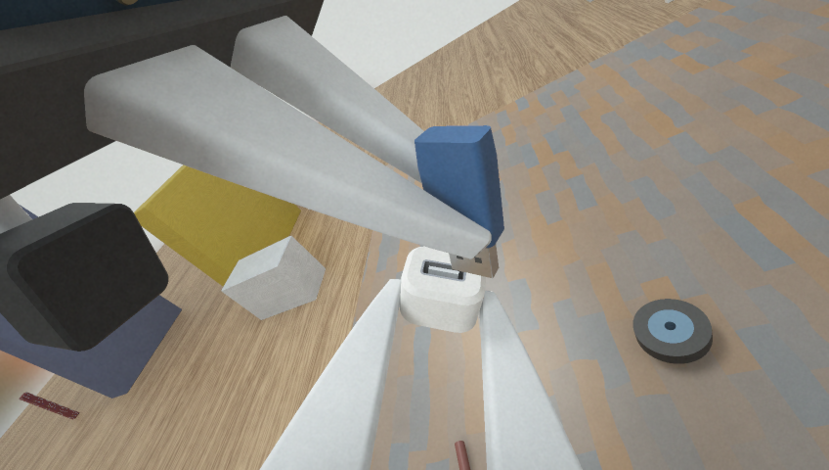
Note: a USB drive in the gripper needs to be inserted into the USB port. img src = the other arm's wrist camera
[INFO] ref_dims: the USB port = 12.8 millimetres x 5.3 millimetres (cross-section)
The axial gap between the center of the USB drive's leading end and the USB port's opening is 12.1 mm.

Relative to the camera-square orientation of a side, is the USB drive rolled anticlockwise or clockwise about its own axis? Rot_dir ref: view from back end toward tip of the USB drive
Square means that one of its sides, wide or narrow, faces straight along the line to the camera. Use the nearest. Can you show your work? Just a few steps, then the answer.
Across its tip, its midline runs from (455, 264) to (496, 273)
Square to the camera, that would run from (453, 272) to (497, 265)
So it's rolled about 30° clockwise
So: Clockwise
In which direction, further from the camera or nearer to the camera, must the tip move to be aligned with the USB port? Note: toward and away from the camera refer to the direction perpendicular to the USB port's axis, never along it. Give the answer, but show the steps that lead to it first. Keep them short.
Tip at (475, 268), USB port at (443, 270)
Gap along the axis ≈ 12.1 mm
Pushed straight in, it lands at (468, 297)
Its miss has a component of 20.9 px nearer to the camera
Scale that way ≈ 2.48 px/mm
Offset = 20.9 / 2.48 = 8.4 mm
So: Further
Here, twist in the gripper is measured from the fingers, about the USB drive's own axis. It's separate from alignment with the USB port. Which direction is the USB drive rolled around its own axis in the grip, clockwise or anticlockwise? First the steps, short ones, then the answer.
Across its tip, its midline runs from (455, 264) to (496, 273)
Square in the fingers, that would run from (453, 269) to (497, 268)
So it's rolled about 20° clockwise
So: Clockwise
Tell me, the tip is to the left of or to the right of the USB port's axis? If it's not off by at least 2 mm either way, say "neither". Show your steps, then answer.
Tip at (475, 268), USB port at (443, 270)
Gap along the axis ≈ 12.1 mm
Pushed straight in, it lands at (468, 297)
Its miss has a component of 29.3 px to the right
Scale that way ≈ 3.33 px/mm
Offset = 29.3 / 3.33 = 8.8 mm
So: Right
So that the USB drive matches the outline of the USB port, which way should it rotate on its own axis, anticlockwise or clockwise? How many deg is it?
Anticlockwise, 20°
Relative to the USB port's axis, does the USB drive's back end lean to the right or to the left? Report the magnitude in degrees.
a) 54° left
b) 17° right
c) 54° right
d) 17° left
d
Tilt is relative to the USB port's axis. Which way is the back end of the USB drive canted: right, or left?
It's canted left.
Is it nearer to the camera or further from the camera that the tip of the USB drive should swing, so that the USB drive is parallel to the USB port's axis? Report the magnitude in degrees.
Further, 2°
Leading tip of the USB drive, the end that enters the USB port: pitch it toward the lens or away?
Away
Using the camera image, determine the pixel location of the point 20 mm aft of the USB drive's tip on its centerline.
(464, 207)
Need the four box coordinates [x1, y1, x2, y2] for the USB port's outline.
[422, 260, 464, 280]
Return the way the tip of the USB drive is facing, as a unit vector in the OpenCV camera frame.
[0.22, 0.79, 0.57]
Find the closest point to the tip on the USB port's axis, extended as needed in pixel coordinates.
(448, 242)
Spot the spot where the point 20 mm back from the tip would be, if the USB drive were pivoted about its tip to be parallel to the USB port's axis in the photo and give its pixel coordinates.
(489, 210)
